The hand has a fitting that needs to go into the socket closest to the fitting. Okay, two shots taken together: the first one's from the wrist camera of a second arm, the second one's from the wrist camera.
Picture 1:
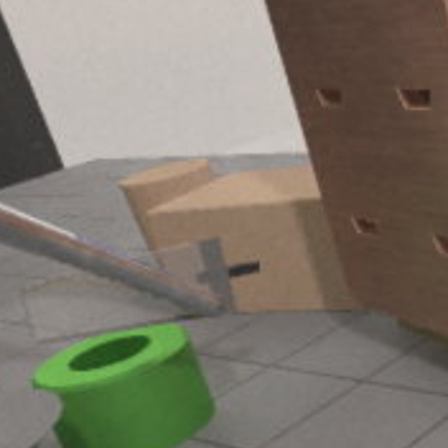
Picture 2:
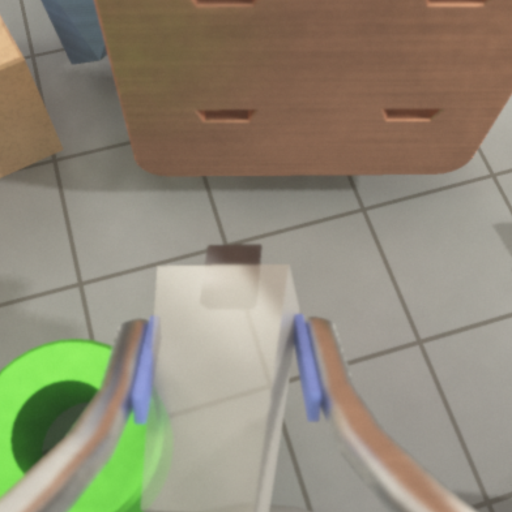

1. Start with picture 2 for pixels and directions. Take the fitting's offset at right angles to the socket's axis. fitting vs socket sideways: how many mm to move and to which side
1.3 mm, left
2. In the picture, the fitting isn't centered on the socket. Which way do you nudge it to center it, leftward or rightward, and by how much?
Leftward, 1.3 mm
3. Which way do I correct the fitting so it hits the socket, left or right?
left
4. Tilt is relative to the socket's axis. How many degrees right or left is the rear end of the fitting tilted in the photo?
6° left.
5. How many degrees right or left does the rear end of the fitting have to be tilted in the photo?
6° right.
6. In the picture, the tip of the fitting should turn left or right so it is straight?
left
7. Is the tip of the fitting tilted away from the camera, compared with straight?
Yes
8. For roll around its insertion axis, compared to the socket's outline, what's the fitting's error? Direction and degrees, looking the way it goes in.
Counterclockwise 11°
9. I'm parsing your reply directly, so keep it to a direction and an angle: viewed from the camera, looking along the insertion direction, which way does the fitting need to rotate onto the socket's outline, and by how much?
clockwise 11°
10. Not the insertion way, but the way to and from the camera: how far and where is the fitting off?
0.8 mm too close to the camera
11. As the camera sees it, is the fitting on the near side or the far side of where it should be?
the near side
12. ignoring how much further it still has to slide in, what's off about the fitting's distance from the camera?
it's too close
